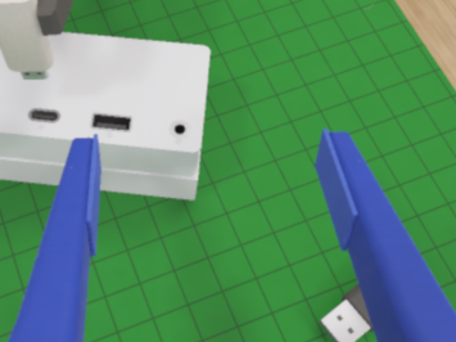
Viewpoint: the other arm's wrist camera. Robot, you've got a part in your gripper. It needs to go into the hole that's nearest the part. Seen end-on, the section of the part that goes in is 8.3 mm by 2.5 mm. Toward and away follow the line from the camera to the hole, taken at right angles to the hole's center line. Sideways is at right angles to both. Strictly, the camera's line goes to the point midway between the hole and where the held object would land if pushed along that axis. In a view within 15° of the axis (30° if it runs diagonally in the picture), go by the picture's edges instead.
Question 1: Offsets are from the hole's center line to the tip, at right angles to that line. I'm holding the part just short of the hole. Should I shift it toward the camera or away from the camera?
I should shift it toward the camera.

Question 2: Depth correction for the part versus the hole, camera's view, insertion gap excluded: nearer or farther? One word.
nearer

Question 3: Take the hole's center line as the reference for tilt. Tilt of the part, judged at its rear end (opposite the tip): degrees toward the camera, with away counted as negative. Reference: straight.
-3°

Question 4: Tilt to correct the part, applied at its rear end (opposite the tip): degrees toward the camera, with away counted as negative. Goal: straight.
3°

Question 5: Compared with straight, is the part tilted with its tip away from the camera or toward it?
It's tilted with its tip toward the camera.

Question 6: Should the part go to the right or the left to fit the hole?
It should go to the left.

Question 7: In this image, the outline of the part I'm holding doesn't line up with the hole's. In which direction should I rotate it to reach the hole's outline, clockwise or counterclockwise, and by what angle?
Clockwise, 8°.

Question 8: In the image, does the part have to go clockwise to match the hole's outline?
Yes.

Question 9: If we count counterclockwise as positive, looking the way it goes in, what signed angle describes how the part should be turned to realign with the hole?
-8°
